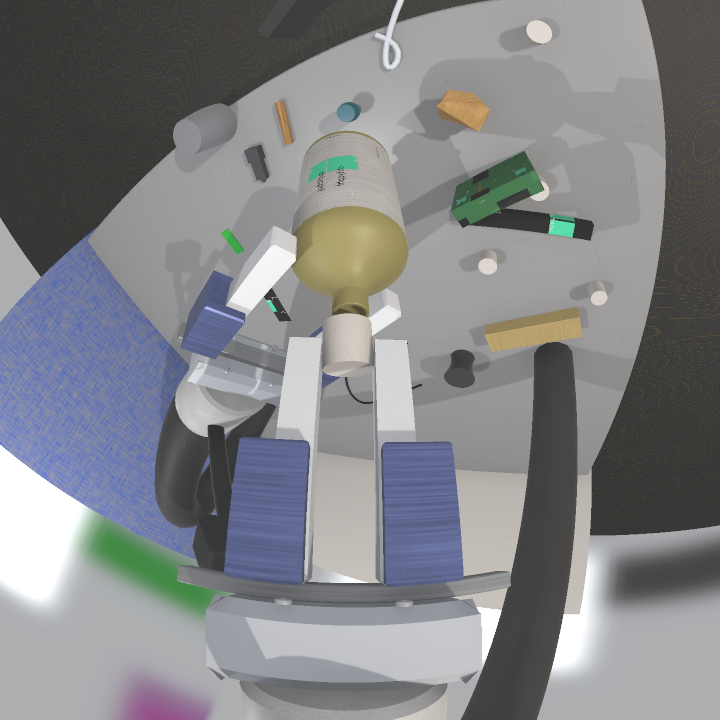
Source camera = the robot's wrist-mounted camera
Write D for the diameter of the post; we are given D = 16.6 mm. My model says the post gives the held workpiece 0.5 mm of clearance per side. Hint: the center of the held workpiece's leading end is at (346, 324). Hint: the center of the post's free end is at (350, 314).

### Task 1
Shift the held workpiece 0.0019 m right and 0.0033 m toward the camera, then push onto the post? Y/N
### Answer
No. Swing the held workpiece's tail end 6.6° toward the camera, pivoting on its leading end. Then make that move, and guide it straight on.
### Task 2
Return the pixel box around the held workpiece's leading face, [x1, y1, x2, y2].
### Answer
[322, 312, 371, 334]
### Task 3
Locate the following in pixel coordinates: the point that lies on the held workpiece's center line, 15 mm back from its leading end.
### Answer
(347, 355)
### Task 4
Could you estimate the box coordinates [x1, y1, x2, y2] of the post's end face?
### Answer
[332, 303, 369, 324]
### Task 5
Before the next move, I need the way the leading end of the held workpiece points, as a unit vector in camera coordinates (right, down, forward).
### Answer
[-0.05, -0.94, 0.33]
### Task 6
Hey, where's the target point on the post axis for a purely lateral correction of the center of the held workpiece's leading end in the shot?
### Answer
(350, 320)
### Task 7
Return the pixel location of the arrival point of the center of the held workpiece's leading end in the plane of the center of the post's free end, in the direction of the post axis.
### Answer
(346, 318)
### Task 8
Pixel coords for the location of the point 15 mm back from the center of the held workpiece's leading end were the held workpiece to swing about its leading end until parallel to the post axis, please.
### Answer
(347, 354)
